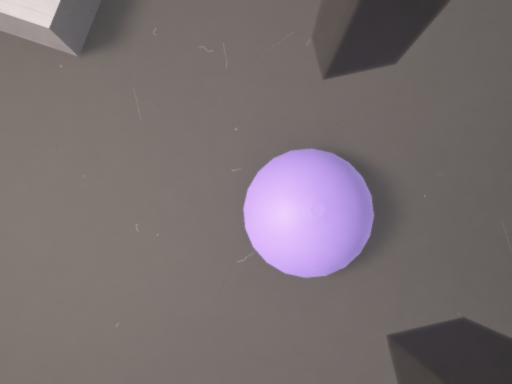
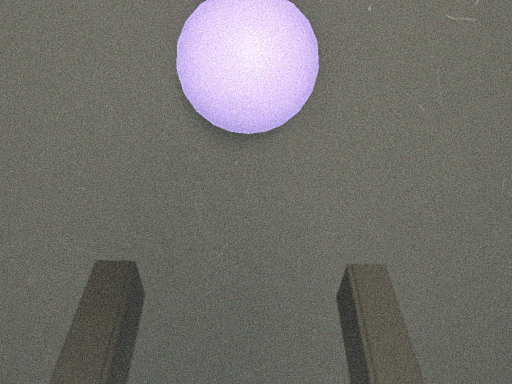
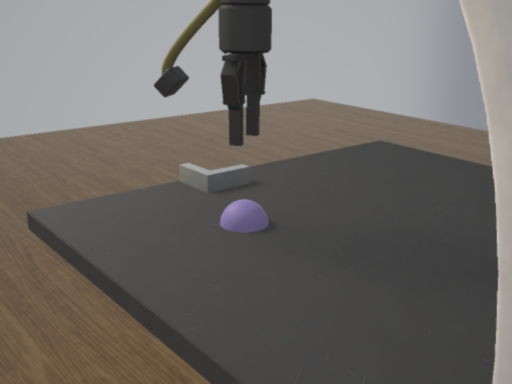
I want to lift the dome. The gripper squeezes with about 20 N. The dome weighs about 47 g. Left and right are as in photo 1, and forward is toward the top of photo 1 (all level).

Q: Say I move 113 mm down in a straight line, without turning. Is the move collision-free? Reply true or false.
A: false
